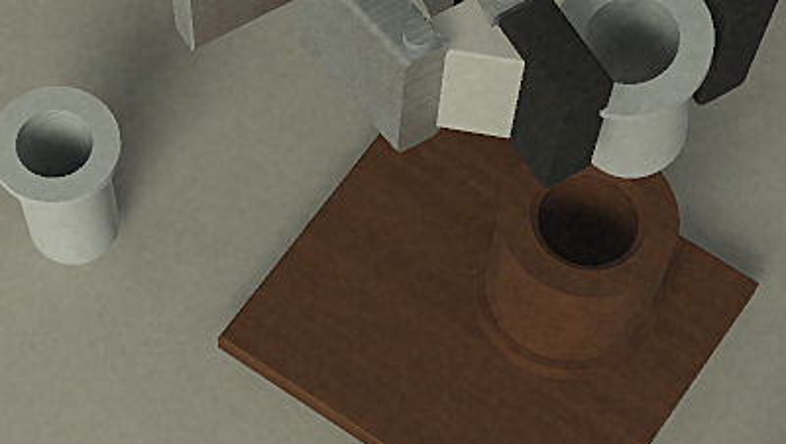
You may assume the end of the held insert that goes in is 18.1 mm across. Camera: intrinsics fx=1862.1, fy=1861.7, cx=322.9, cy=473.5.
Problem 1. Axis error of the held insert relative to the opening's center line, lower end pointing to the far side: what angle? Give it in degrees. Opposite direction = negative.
9
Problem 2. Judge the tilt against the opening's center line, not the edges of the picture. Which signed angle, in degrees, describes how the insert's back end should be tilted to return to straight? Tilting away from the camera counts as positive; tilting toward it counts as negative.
+9°
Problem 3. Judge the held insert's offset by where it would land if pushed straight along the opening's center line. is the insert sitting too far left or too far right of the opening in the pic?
too far right
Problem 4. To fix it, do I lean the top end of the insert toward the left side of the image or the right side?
Right side
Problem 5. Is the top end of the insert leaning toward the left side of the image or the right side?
Left side
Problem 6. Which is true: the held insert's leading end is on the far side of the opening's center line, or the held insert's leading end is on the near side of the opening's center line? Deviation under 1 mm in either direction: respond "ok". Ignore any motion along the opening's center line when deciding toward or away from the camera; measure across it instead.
Far side
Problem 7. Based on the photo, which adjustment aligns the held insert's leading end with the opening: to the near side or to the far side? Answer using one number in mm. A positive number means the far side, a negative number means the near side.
-4.1
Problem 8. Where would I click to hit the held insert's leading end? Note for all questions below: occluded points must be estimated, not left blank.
(632, 127)
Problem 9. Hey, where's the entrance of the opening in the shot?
(589, 216)
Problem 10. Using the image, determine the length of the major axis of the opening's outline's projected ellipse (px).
102
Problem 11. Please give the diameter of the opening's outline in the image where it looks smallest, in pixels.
90
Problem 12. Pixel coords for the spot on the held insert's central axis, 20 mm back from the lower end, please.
(631, 75)
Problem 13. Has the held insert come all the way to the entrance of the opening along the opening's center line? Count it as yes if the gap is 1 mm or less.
No
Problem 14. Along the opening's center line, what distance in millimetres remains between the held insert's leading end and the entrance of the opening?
26.0 mm
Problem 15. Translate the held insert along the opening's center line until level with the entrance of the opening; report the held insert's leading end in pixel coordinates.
(608, 200)
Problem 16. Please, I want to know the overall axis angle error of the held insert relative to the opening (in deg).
12
